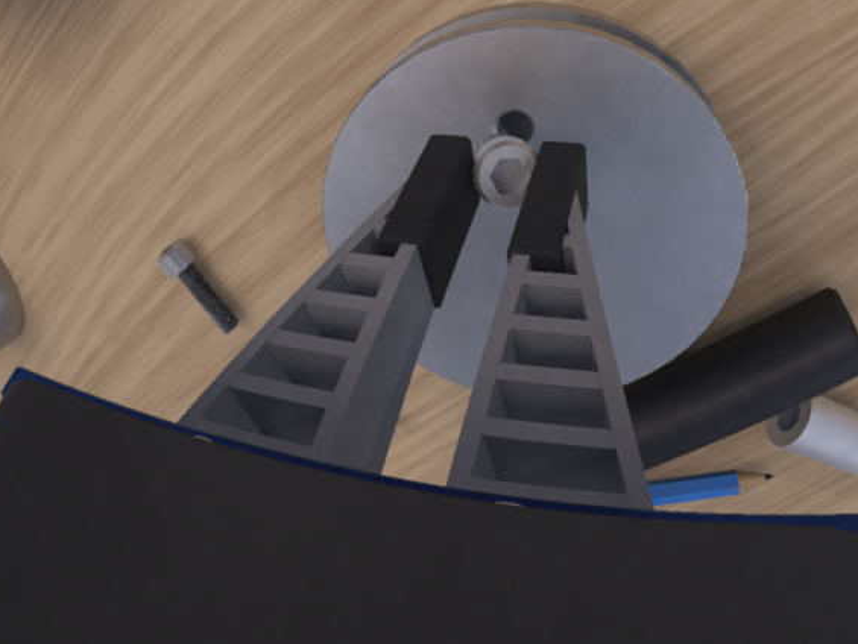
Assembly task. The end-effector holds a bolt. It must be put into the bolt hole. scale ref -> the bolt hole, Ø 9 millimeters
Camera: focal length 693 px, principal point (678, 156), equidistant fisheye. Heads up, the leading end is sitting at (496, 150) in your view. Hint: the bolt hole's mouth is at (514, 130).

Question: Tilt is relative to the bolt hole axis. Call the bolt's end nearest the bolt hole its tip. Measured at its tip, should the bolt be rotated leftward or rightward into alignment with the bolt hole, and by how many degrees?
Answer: Rightward, 6°

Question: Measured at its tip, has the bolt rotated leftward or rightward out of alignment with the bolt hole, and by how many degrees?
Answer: Leftward, 6°

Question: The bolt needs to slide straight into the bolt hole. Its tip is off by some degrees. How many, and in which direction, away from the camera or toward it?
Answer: 19 degrees, away from the camera.

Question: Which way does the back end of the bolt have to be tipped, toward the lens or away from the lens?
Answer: Away from the lens

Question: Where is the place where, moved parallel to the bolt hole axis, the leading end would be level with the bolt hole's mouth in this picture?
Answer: (502, 129)

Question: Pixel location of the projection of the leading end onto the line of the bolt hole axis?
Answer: (509, 151)

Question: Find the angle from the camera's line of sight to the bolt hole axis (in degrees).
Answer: 23

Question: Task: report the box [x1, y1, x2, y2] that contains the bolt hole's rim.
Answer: [496, 112, 533, 147]
